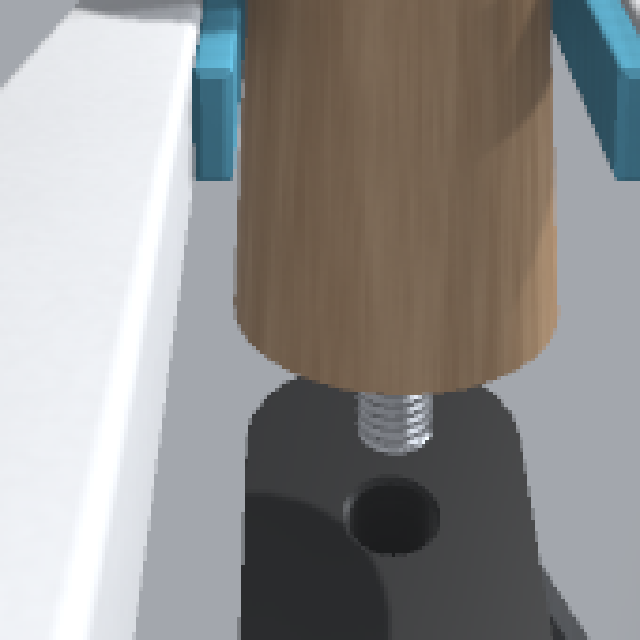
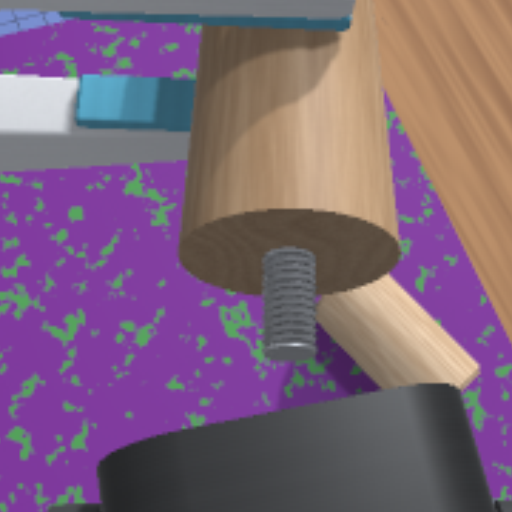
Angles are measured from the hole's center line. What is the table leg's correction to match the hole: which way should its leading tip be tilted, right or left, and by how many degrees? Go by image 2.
Right, 12.1 degrees

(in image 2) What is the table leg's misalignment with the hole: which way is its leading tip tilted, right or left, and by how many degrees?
Left, 12.1 degrees

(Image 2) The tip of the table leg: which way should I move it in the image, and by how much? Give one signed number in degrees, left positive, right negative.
-12.1°
